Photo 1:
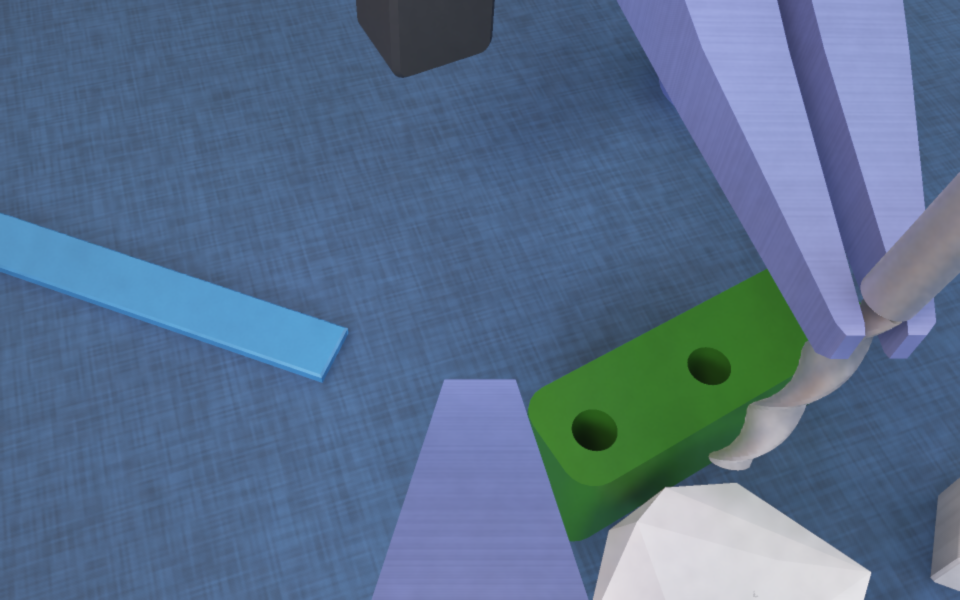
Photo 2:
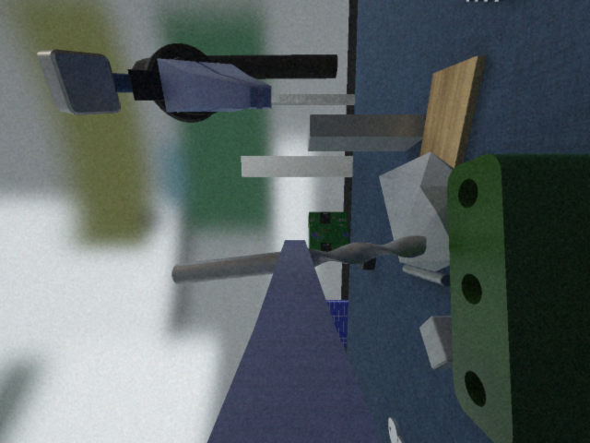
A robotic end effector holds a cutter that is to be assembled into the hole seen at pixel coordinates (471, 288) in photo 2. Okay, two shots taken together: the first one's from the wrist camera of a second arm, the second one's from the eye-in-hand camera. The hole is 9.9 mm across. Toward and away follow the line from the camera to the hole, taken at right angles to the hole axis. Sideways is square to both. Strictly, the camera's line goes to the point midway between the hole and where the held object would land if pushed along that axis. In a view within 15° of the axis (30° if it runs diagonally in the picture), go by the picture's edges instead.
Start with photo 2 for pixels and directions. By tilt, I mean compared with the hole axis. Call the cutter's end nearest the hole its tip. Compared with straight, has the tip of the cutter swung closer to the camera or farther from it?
closer

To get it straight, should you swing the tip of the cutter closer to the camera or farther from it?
farther

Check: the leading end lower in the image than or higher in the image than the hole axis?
higher

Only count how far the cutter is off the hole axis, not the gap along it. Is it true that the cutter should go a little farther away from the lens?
No
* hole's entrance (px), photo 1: (709, 365)
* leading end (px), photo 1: (729, 460)
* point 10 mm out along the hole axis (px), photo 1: (720, 342)
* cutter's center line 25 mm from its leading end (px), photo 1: (784, 403)
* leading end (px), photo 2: (423, 245)
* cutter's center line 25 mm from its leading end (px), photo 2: (363, 252)
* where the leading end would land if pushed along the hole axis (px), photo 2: (434, 245)
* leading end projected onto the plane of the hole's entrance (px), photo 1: (723, 469)

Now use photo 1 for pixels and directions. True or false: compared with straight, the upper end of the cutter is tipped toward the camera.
False

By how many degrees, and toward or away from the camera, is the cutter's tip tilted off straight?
4.7 degrees, toward the camera.
